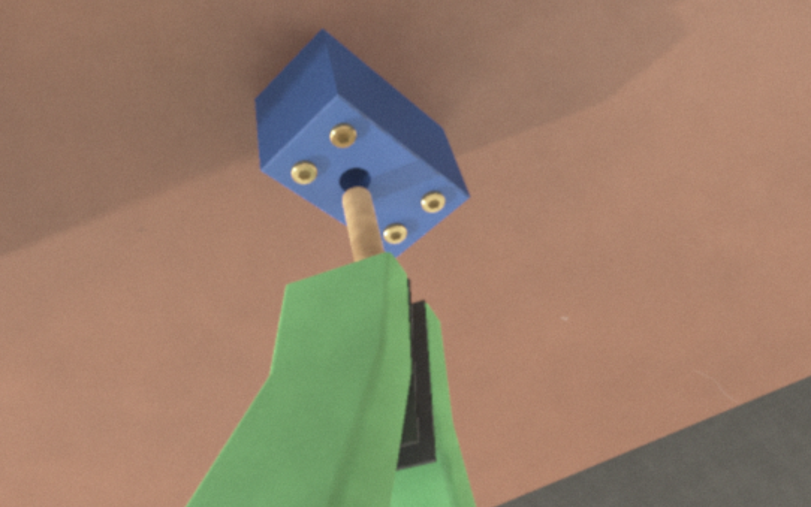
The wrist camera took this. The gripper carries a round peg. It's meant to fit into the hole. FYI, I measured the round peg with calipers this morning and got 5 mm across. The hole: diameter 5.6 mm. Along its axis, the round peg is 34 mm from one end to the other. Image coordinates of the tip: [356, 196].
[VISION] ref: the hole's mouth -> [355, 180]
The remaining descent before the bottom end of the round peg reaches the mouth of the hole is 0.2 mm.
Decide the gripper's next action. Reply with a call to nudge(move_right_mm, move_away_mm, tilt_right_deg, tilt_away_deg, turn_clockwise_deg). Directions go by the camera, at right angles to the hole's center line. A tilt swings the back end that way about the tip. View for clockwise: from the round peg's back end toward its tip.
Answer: nudge(0.4, -3.3, 0, 0, 0)

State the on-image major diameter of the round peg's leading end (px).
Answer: 21

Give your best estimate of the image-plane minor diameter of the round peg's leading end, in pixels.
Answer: 16

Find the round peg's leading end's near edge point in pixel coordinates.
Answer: [354, 188]

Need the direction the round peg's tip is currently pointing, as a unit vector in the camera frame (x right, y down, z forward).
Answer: [-0.15, -0.68, 0.72]

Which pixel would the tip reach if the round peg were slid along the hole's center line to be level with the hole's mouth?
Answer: [356, 195]
